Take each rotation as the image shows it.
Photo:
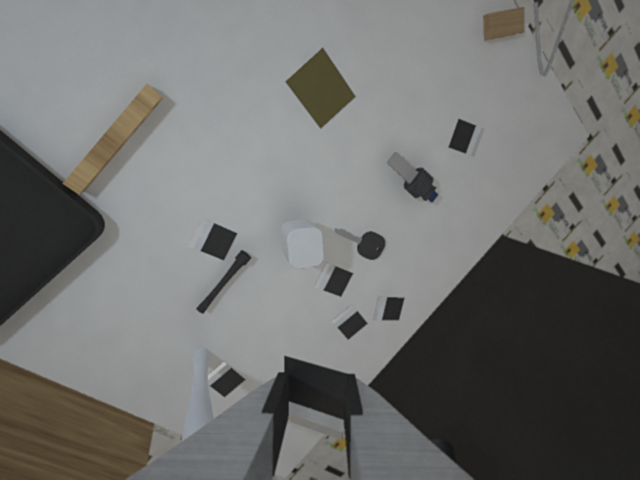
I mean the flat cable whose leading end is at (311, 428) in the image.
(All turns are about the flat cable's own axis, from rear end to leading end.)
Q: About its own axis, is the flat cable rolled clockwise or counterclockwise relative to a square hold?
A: Clockwise

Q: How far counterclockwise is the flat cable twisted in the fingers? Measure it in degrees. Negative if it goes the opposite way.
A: -21
